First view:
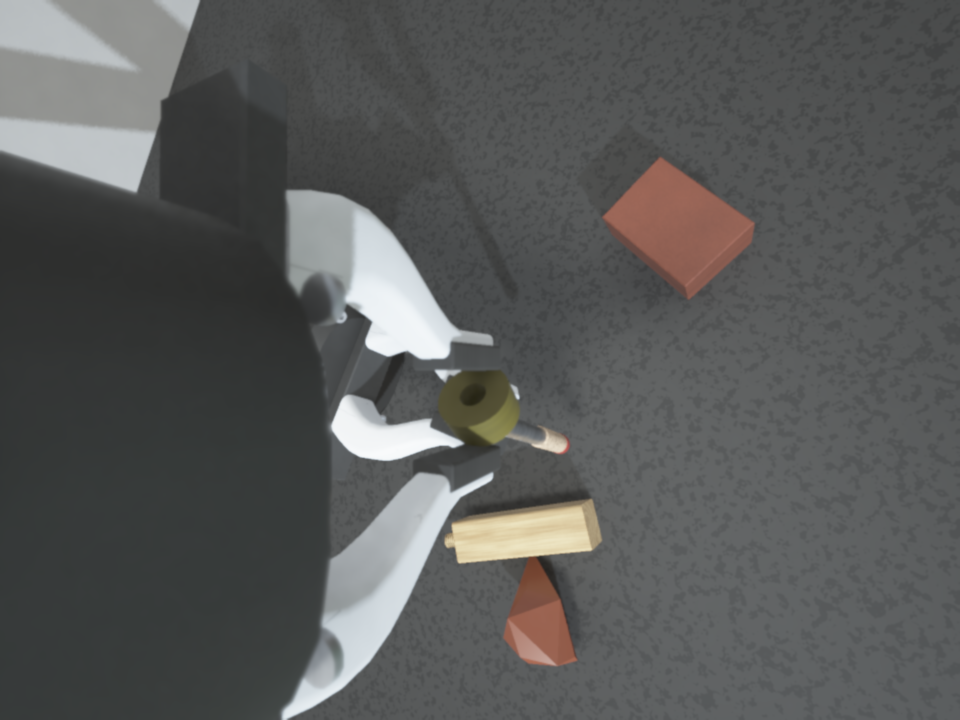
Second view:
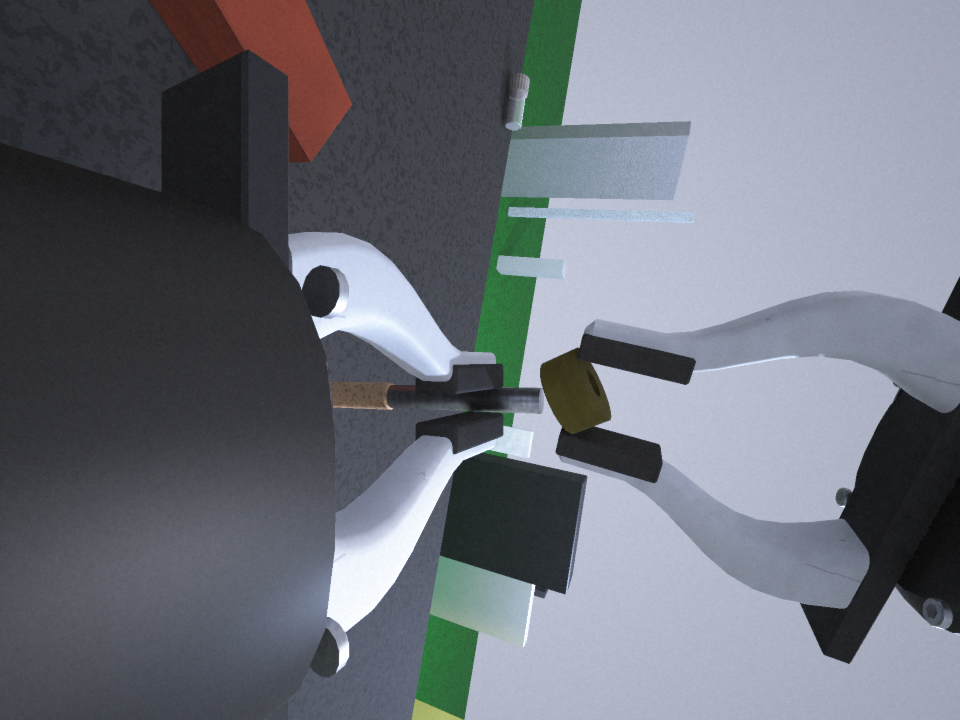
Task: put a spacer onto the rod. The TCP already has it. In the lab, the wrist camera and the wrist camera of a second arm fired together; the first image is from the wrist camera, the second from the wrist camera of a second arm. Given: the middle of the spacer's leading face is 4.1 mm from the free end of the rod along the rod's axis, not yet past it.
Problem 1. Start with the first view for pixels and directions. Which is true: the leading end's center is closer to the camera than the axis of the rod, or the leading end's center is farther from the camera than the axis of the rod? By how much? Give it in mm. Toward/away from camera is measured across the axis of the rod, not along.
1 mm closer

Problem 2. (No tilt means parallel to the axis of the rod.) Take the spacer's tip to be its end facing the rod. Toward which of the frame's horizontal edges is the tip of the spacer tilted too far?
Toward the bottom edge

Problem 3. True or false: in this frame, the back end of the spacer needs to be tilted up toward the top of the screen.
False
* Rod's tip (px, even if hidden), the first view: (488, 419)
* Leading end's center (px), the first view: (485, 415)
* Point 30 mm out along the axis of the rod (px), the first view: (431, 400)
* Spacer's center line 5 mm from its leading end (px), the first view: (479, 405)
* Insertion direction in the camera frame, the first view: [0.43, 0.26, 0.86]
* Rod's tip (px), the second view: (541, 400)
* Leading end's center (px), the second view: (558, 398)
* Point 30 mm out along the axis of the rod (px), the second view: (668, 404)
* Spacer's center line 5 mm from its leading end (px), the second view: (575, 390)
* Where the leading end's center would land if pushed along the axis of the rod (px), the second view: (542, 397)
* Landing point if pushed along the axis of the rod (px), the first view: (491, 417)
